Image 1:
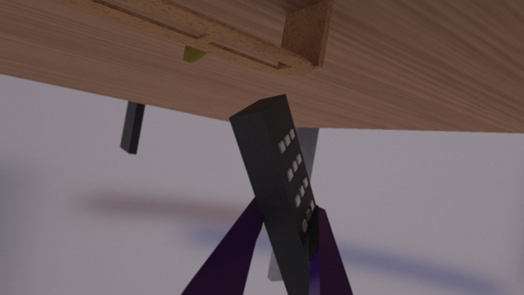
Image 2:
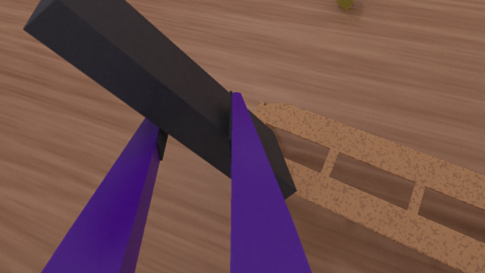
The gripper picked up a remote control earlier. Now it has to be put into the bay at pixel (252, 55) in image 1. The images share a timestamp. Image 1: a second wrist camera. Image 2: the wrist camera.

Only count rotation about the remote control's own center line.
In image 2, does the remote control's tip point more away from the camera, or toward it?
Away

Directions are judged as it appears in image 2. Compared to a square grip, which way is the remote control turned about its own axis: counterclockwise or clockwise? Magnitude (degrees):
Counterclockwise, 13°
